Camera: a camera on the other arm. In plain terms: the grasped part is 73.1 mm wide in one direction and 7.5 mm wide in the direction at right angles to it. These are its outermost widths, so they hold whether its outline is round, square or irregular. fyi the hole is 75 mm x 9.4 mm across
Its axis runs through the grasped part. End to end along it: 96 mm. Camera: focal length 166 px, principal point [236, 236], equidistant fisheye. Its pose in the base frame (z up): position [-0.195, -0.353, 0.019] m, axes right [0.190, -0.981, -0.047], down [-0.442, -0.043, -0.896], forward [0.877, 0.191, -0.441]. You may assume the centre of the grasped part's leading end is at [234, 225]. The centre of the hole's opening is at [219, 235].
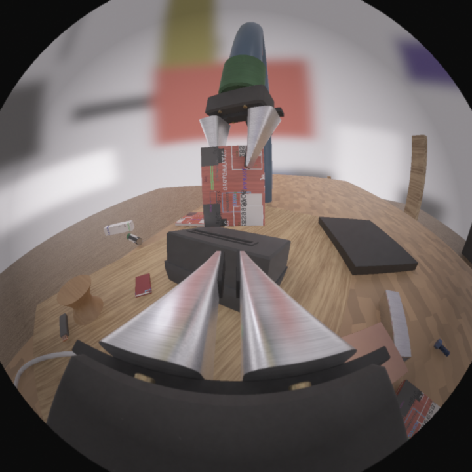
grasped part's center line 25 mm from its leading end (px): [233, 205]
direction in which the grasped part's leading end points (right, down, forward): [0.03, 0.96, 0.27]
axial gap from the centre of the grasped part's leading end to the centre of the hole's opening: 9 mm
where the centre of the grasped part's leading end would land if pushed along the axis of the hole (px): [233, 232]

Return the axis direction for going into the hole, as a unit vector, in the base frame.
[-0.28, 0.09, -0.96]

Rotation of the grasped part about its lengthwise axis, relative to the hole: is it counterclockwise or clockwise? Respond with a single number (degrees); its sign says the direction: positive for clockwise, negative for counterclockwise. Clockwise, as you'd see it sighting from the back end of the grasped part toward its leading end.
-29

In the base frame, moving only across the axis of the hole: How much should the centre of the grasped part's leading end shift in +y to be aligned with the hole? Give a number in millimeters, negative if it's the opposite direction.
10

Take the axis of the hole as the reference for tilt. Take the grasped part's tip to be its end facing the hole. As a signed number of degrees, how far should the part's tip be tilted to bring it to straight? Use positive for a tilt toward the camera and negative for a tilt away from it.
+4°

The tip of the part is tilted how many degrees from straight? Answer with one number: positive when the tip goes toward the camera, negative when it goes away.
-4°

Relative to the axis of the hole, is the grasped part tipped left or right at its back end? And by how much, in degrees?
8° left

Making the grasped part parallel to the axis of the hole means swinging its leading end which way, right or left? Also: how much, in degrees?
8° left

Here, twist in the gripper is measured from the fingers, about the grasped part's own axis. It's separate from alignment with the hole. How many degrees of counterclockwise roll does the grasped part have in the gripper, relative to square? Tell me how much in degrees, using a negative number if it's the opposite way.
29

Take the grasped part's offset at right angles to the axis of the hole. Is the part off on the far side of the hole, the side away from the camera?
Yes

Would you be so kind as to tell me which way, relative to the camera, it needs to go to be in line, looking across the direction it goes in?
Toward the camera
